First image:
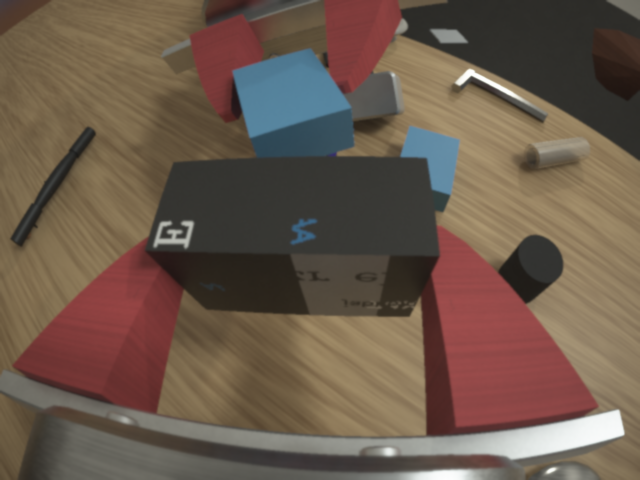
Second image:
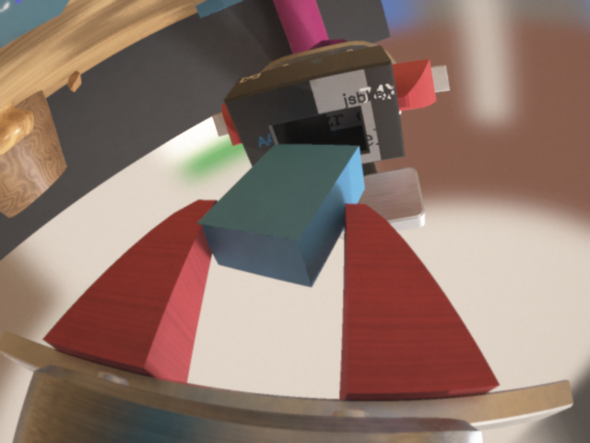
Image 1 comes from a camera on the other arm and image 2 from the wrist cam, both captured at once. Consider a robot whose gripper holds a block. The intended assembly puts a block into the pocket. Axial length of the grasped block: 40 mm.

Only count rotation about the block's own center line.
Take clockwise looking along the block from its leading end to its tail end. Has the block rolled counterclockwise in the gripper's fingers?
No
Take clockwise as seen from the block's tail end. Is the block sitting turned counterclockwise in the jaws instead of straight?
Yes
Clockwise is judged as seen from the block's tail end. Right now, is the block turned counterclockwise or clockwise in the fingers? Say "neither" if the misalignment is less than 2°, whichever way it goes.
Counterclockwise
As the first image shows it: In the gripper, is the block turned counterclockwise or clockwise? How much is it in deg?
12° clockwise
